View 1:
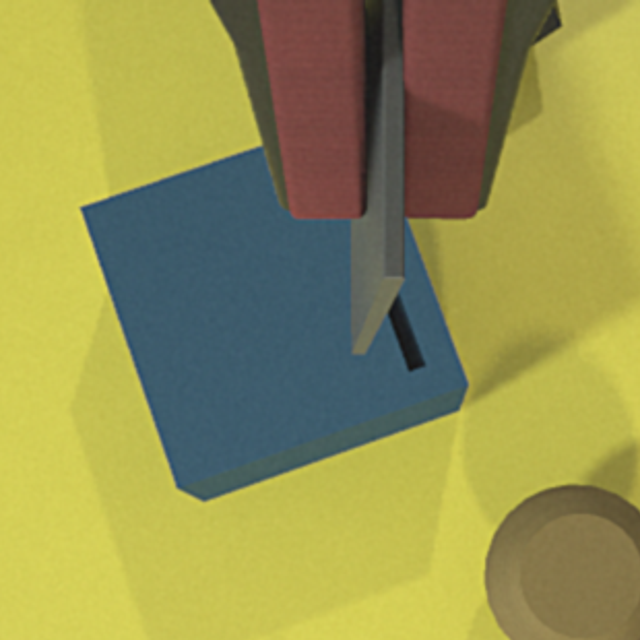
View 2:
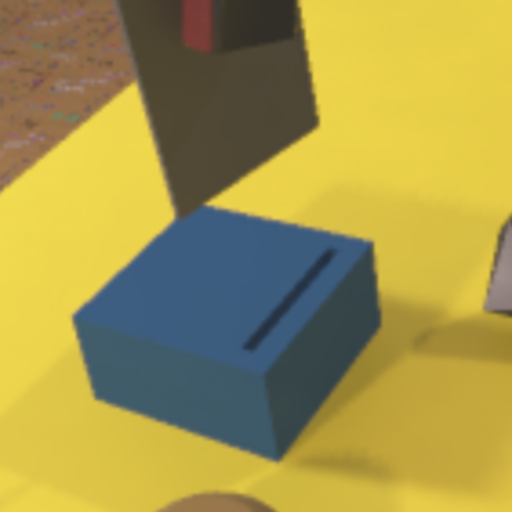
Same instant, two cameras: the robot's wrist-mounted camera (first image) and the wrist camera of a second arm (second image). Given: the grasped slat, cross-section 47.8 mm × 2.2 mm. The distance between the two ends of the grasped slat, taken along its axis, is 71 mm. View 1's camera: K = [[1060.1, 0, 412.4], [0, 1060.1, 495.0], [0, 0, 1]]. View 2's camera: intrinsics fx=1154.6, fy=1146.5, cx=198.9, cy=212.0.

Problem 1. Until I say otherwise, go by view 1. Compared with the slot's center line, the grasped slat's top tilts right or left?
right
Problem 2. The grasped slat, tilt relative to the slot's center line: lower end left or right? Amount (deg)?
left, 4 deg
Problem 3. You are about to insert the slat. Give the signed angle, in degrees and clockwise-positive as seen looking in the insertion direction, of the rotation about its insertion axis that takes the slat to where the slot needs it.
-20°
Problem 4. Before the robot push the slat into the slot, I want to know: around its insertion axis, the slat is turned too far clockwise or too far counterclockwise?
Too far clockwise
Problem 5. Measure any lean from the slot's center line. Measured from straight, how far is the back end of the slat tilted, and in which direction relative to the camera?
7°, toward the camera
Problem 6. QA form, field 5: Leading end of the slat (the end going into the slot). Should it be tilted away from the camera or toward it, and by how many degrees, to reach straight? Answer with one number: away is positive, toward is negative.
-7°
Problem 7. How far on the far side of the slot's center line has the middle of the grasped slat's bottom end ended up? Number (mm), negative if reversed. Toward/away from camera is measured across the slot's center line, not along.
-5.5
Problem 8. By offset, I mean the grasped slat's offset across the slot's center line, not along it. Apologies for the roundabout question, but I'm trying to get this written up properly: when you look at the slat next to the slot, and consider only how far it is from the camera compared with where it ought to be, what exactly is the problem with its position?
It's too close to the camera
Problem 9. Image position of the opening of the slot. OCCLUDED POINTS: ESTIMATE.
(377, 260)
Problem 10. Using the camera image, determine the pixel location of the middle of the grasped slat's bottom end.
(357, 213)
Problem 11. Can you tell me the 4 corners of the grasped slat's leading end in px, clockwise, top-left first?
(350, 71), (363, 71), (364, 354), (351, 354)
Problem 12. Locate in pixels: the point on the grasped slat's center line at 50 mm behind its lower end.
(379, 114)
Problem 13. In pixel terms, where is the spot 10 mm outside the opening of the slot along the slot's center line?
(376, 244)
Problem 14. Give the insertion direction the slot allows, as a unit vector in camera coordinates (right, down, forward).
[-0.02, 0.09, 1.00]
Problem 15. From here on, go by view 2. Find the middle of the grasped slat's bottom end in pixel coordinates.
(249, 171)
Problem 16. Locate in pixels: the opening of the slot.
(293, 296)
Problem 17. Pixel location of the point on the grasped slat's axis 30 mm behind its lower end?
(228, 76)
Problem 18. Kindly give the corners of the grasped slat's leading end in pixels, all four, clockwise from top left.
(175, 218), (314, 123), (320, 126), (180, 221)
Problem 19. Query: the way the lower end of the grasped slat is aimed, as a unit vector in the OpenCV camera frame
[0.20, 0.74, 0.64]
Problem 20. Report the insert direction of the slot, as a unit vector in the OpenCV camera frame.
[0.16, 0.83, 0.53]
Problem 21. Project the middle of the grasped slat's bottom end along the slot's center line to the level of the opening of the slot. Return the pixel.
(271, 301)
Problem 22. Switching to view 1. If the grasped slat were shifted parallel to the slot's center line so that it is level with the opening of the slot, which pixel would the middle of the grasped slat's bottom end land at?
(364, 286)
